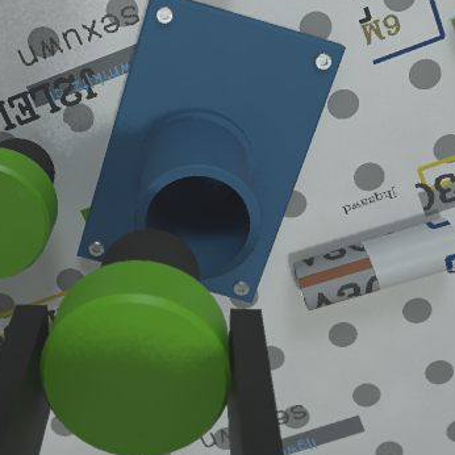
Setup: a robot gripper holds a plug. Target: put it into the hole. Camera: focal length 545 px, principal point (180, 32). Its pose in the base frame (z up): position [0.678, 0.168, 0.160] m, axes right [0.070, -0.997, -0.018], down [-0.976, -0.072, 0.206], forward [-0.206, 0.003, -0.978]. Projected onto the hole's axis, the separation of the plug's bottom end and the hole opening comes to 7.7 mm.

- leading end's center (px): (150, 273)
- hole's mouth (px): (197, 224)
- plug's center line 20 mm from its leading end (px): (140, 338)
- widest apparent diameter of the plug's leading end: 98 px
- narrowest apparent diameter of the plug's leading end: 86 px
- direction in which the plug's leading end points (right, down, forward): [0.04, -0.21, 0.98]
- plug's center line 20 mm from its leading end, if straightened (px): (143, 338)
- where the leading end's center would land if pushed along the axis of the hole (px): (152, 253)

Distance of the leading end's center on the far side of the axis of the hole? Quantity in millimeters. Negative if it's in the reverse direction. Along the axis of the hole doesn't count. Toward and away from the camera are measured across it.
+8.5

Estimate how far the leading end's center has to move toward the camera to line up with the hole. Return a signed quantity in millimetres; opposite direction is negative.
+8.5

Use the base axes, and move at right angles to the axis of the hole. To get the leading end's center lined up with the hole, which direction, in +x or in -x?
+x

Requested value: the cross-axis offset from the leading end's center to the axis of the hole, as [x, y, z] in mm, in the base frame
[8.8, -10.4, 0.0]

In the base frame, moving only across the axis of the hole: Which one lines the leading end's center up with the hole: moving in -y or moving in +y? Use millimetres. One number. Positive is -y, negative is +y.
+10.4

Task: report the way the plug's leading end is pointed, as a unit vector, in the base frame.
[0.00, -0.02, -1.00]

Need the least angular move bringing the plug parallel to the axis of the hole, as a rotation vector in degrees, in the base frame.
[1, 0, 0]
